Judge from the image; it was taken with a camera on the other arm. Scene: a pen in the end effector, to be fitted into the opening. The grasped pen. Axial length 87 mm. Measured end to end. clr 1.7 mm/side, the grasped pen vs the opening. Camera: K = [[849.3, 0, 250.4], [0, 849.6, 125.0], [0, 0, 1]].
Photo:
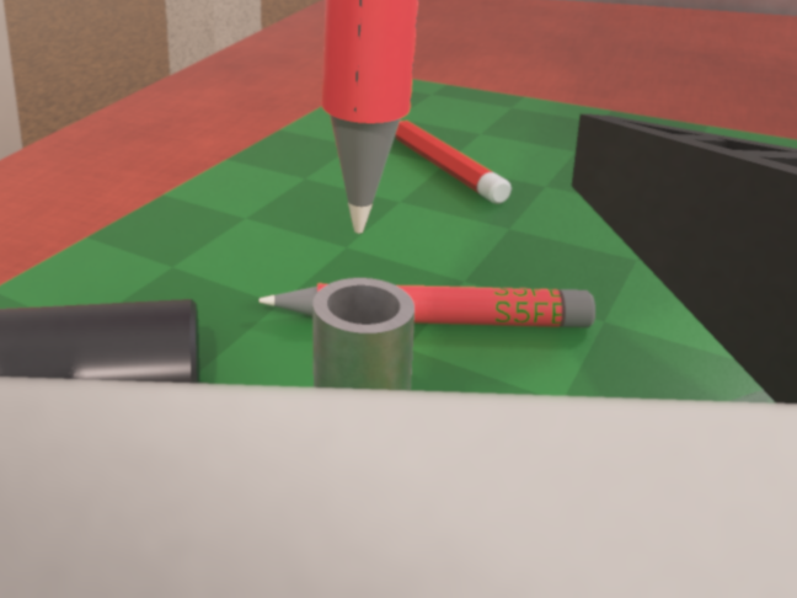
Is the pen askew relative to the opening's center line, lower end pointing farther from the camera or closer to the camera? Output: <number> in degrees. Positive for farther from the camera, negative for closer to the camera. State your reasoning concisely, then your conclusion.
If it were straight, the pen would be seen about 63° from end-on
It's seen about 60° from end-on
Its top leans 63 - 60 = 3° closer to the camera, so its lower end points farther from the camera
=> +3

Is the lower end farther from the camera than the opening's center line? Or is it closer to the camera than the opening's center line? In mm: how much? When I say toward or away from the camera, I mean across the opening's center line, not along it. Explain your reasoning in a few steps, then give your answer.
Lower end at (358,230), opening at (363,304)
Gap along the axis ≈ 36.5 mm
Pushed straight in, it lands at (354,477)
Its miss has a component of 170.3 px closer to the camera
Scale that way ≈ 4.01 px/mm
Offset = 170.3 / 4.01 = 42.5 mm
=> Closer, 42.5 mm

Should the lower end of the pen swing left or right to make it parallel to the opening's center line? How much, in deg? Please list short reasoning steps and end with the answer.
Lower end at (358,230)
20 mm back along its center line: (367,69)
If it were straight, that would be at (361,66)
The difference has a component of 6.1 px right
At about 9.29 px/mm, that's 6.1 / 9.29 = 0.7 mm
Its top leans asin(0.7 / 20) = 2° that way, so its lower end points left
=> Right, 2 degrees

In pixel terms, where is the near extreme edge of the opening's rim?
(363,324)

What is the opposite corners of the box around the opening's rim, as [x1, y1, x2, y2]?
[326, 285, 400, 324]

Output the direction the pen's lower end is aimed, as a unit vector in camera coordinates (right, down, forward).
[0.00, 0.92, 0.39]

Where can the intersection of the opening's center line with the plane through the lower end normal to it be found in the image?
(367,111)
